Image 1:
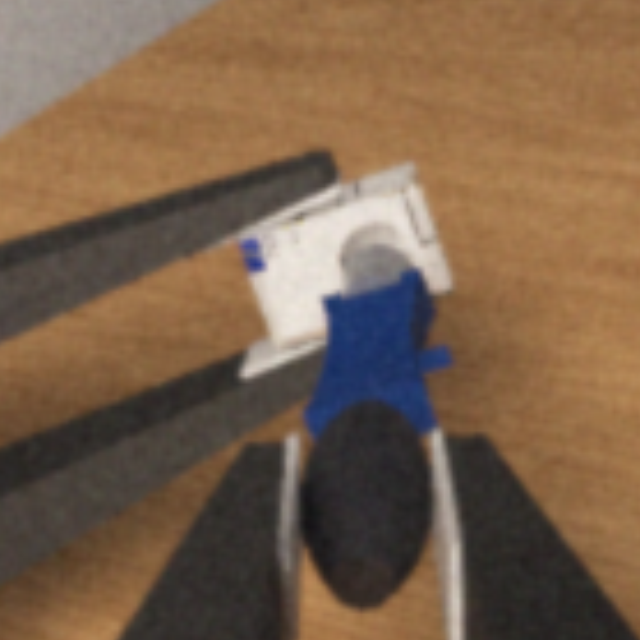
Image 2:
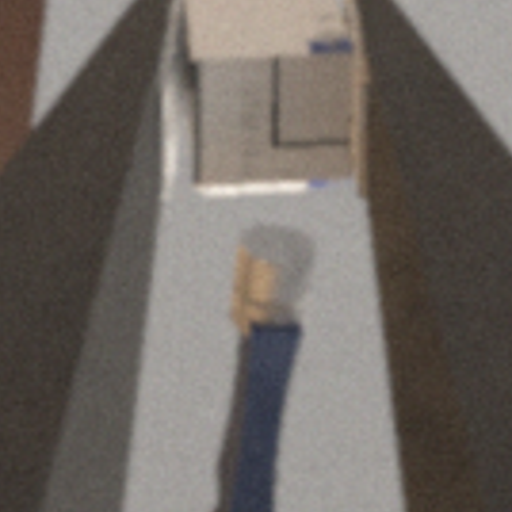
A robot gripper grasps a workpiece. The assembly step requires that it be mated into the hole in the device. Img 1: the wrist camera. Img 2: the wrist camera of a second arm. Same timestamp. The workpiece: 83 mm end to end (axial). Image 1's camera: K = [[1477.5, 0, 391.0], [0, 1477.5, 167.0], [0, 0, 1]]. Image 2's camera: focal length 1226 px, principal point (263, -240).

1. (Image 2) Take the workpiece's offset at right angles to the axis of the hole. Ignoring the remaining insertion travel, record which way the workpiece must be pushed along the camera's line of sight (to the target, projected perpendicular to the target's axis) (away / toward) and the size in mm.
Toward, 1 mm
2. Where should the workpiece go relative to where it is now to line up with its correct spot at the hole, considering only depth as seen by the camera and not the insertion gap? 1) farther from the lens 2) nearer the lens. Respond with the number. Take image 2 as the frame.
2
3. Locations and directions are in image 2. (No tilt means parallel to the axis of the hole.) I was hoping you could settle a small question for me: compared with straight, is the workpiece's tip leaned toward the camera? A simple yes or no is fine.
No
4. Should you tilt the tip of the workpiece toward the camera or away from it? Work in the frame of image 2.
toward
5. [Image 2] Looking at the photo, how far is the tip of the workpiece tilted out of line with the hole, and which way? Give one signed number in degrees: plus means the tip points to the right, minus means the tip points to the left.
7°
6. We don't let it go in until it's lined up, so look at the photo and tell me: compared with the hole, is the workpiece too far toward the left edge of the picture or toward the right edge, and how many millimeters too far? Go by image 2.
Toward the right edge, 3 mm
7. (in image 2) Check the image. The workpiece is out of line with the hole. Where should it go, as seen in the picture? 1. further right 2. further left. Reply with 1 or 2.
2
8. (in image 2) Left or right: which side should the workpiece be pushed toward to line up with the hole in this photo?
left
